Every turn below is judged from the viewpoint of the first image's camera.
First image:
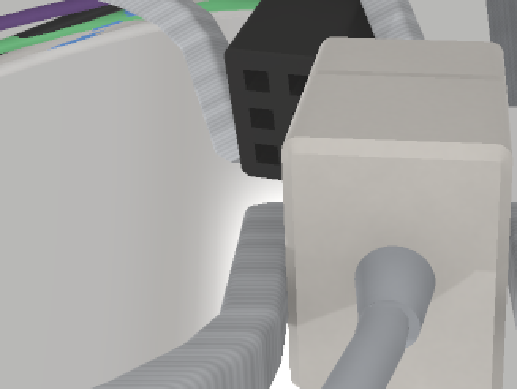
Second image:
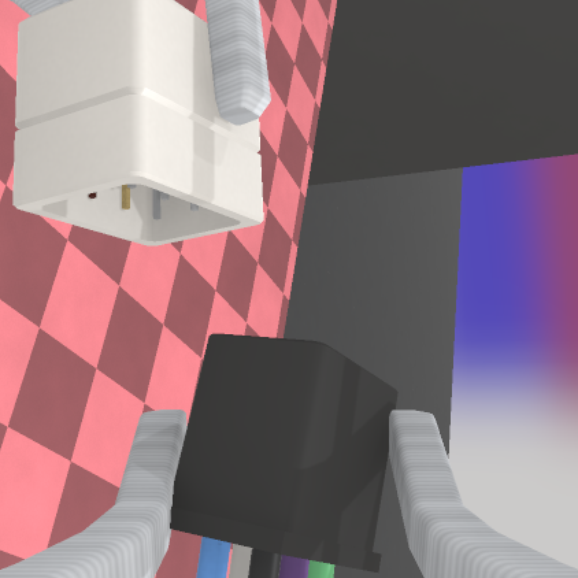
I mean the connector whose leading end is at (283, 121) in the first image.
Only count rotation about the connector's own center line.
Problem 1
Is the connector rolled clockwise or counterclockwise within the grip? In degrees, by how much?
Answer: clockwise, 30 deg

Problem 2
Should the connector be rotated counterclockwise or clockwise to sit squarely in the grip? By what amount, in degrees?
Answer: counterclockwise, 30 deg
